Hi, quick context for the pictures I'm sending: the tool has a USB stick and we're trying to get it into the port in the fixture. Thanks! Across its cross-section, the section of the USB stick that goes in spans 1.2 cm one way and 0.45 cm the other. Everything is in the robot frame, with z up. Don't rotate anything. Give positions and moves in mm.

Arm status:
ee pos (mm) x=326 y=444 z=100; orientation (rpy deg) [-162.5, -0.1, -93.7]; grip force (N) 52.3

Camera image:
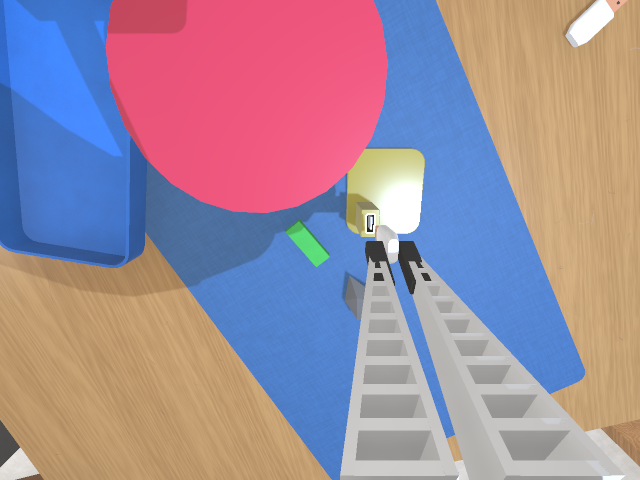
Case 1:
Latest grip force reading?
52.3 N

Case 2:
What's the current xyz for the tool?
x=326 y=444 z=100
